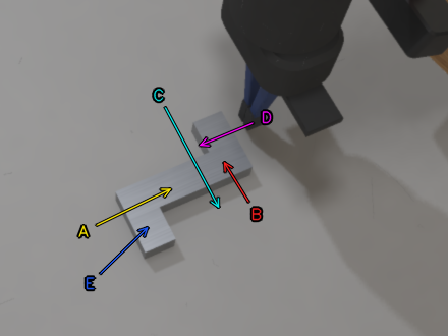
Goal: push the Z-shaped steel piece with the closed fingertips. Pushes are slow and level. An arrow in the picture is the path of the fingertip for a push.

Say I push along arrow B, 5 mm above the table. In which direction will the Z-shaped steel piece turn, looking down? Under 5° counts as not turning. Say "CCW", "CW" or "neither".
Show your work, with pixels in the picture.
The push goes from (248, 201) to (224, 162).
In the picture, it goes mostly up.
The center of mass is at (183, 183).
The push's line passes right of the center of mass.
Pushing up, right of the center of mass, turns it counterclockwise.
Answer: CCW
